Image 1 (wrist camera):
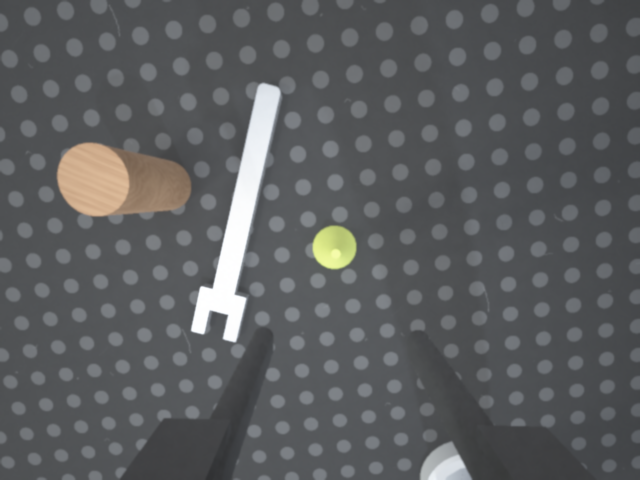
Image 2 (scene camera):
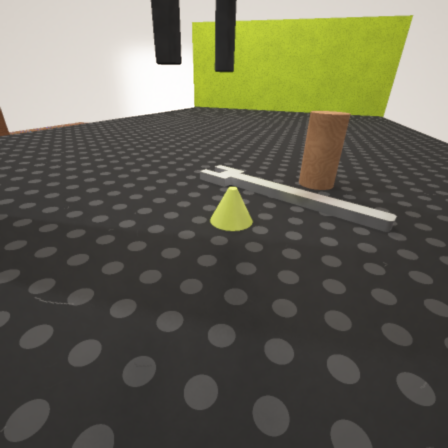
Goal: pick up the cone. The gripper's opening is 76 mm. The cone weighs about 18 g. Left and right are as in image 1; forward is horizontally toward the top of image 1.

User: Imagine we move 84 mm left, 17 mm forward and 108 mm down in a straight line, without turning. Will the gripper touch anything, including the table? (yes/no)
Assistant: no
